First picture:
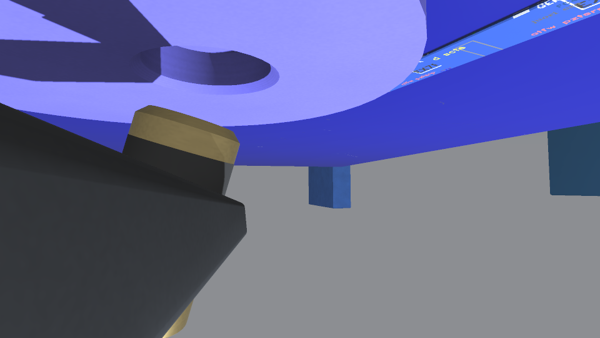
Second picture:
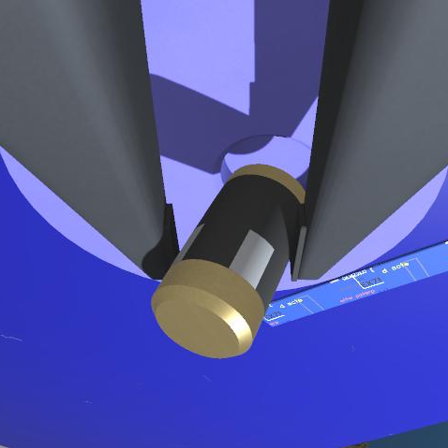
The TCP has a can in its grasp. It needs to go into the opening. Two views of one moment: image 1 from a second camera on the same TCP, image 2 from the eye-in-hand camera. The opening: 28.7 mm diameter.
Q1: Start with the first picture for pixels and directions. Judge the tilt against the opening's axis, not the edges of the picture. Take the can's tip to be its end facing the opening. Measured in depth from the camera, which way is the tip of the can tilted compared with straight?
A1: Toward the camera

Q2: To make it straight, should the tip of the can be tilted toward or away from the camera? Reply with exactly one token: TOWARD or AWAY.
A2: AWAY

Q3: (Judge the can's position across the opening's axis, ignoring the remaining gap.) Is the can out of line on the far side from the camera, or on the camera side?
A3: On the camera side, 3.7 mm.

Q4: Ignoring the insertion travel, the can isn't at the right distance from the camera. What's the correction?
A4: Move it farther from the camera.

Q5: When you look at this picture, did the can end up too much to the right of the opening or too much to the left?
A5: left

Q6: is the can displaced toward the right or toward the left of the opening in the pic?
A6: toward the left

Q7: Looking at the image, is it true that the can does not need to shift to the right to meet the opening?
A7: No

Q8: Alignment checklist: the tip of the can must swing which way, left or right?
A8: left

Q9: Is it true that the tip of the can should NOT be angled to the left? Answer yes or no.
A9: no

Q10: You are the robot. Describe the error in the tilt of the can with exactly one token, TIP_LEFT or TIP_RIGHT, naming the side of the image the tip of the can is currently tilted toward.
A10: TIP_RIGHT
